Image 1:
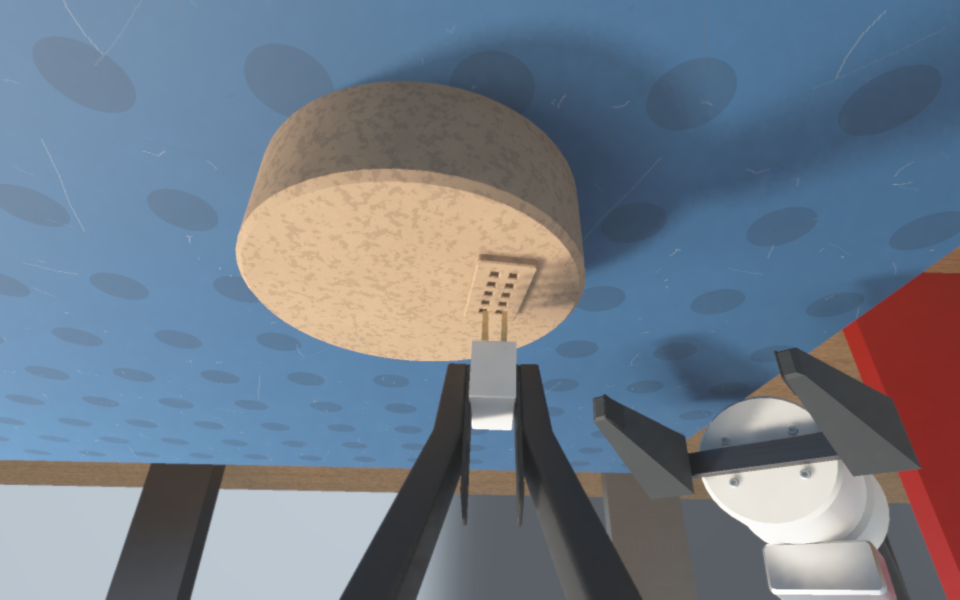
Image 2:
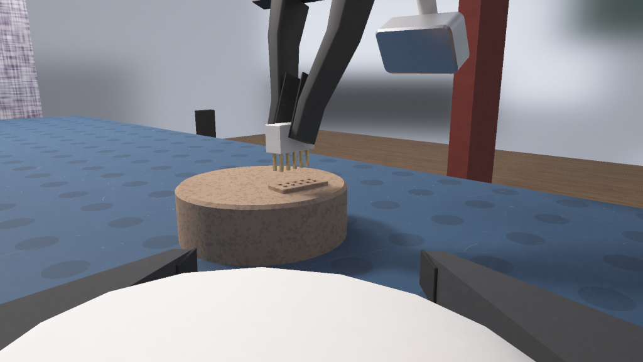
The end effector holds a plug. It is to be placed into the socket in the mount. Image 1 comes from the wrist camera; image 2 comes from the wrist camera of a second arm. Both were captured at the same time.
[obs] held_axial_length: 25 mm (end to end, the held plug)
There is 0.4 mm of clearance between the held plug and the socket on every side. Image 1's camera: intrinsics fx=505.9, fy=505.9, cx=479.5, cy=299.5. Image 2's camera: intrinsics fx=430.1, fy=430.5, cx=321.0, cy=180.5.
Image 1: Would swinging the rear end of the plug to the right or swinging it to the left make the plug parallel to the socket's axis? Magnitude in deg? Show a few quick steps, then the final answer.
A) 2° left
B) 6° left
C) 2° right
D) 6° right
Leading end at [494, 329]
20 mm back along its center line: [492, 396]
If it were straight, that would be at [494, 397]
The difference has a component of 2.1 px to the left
At about 3.79 px/mm, that's 2.1 / 3.79 = 0.6 mm
Its rear end leans asin(0.6 / 20) = 2° that way, so its leading end points to the right
So: C

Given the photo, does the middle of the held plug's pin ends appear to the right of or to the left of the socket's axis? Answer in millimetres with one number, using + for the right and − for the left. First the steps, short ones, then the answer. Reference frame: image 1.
Leading end at [494, 329], socket at [497, 294]
Gap along the axis ≈ 8.8 mm
Pushed straight in, it lands at [494, 302]
Its miss has a component of 2.8 px to the left
Scale that way ≈ 3.46 px/mm
Offset = 2.8 / 3.46 = 0.8 mm
So: -0.8

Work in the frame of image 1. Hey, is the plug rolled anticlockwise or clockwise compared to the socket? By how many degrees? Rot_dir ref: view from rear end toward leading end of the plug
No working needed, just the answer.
10° anticlockwise

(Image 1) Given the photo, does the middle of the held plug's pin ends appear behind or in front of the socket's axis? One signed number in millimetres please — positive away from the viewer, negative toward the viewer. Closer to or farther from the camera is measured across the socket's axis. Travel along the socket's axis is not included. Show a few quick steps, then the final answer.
Image 1: leading end at [494, 329], socket at [497, 294]
Image 2: leading end at [291, 168], socket at [298, 182]
Let g be the gap along the axis, d the offset away from image 1's camera, and s the offset to the right in image 1
s ≈ -0.8 mm
In image 1 it looks 9.9 mm out along the axis: 0.86 g + 0.52 d = 9.9
In image 2 it looks 7.9 mm out along the axis: 0.97 g - 0.17 d - 0.16 s = 7.9
Solving: g = 8.8 mm, d = 4.5 mm
So: 4.5
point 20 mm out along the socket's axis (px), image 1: [497, 359]
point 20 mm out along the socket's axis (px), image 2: [298, 147]
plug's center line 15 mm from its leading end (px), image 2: [290, 141]
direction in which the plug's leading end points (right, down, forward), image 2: [0.02, 0.98, 0.21]
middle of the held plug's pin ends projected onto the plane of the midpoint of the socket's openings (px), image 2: [291, 183]
